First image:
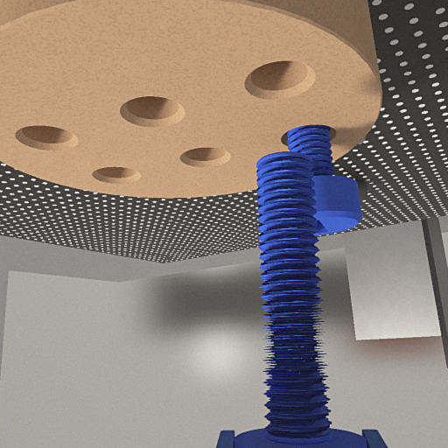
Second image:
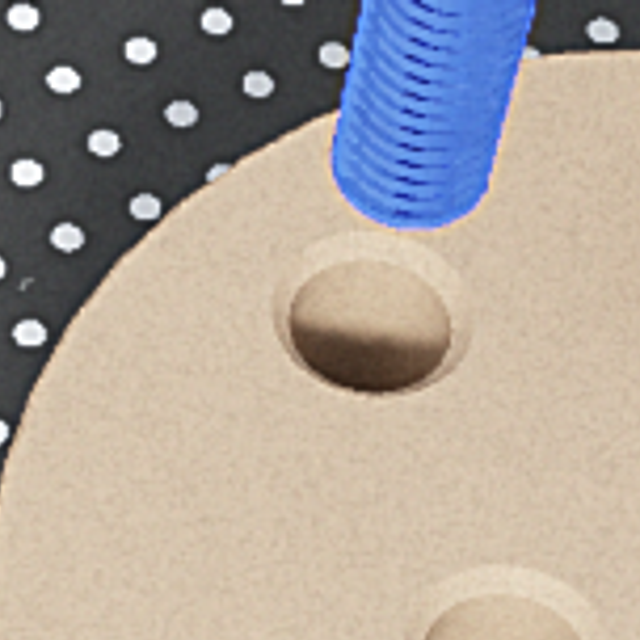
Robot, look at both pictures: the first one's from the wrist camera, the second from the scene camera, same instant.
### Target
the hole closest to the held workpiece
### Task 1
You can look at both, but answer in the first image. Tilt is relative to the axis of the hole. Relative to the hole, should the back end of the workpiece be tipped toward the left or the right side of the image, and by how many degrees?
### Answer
Toward the right side, 2 degrees

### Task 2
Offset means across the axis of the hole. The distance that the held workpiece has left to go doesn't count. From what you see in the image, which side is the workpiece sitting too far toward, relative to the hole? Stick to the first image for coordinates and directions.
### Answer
The left
